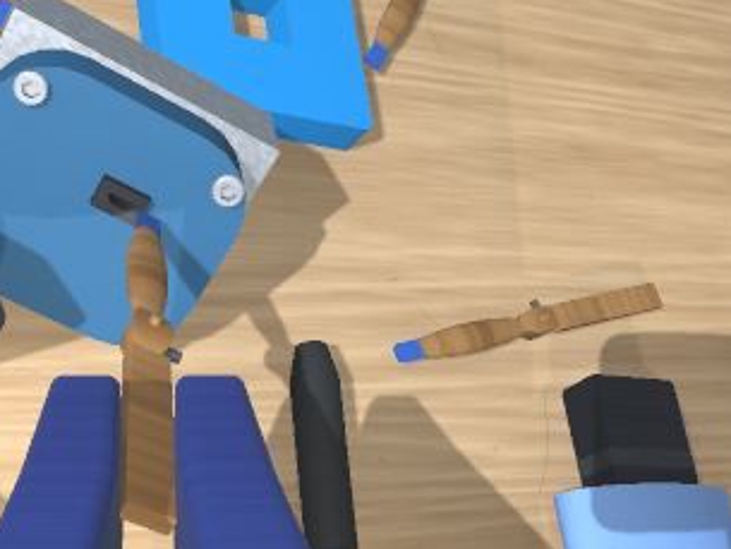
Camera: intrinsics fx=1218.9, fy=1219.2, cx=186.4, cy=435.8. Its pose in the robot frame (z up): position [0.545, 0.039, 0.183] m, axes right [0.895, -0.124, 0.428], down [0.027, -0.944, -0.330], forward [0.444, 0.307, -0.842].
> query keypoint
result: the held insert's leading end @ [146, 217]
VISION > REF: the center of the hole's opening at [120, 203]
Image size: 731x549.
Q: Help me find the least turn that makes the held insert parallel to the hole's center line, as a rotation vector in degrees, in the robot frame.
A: [0, 0, 0]
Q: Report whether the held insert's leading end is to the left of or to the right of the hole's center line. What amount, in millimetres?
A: Right, 4 mm
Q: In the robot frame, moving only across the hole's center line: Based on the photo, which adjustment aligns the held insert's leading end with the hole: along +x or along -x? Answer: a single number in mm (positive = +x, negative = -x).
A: -4
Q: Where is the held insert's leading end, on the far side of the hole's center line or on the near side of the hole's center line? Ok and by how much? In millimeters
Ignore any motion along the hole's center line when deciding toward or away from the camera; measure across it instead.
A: Far side, 2 mm
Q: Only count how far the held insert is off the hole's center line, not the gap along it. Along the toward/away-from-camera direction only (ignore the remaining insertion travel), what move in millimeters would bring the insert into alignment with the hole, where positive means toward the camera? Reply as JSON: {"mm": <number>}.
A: {"mm": 2}
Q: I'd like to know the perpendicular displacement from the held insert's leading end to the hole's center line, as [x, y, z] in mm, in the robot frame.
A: [-4.4, 1.9, 0.1]
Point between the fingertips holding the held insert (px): [148, 455]
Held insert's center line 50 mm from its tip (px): [147, 378]
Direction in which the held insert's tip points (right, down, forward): [-0.03, -0.55, 0.83]
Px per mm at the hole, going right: 6.3
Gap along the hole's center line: 0 mm
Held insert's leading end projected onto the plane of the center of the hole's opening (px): [146, 217]
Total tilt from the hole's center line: 0 degrees
